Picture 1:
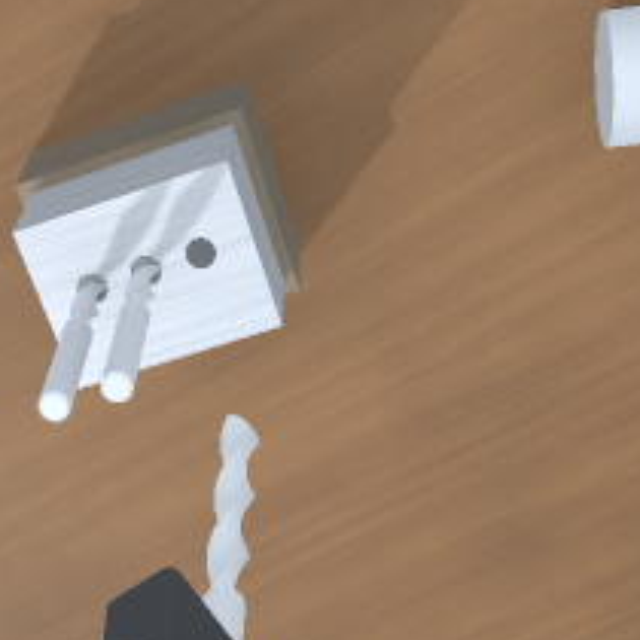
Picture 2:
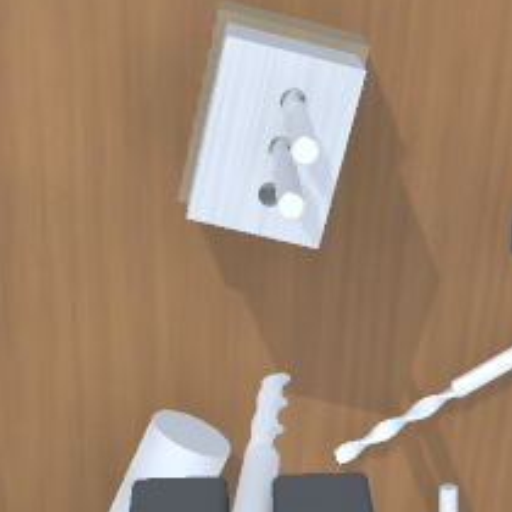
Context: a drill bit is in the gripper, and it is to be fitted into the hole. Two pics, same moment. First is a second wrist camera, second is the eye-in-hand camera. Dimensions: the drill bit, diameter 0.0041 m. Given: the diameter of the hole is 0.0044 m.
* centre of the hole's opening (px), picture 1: (200, 253)
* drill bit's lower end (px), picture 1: (241, 428)
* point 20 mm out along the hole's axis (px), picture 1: (191, 305)
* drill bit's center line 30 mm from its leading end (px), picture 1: (223, 602)
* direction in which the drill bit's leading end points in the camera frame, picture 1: [0.07, -0.67, 0.74]
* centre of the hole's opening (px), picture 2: (270, 194)
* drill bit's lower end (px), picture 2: (276, 380)
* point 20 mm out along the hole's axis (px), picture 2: (273, 224)
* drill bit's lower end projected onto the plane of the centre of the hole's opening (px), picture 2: (264, 245)
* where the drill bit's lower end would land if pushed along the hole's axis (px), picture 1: (260, 224)
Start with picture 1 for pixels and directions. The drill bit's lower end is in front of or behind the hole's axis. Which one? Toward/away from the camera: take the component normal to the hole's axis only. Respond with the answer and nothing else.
in front
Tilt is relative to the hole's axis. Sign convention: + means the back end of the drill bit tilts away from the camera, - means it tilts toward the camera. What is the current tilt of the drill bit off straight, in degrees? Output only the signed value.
+6.6
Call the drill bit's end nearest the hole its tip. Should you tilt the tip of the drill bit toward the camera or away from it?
away
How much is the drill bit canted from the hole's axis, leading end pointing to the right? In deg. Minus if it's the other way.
0.0
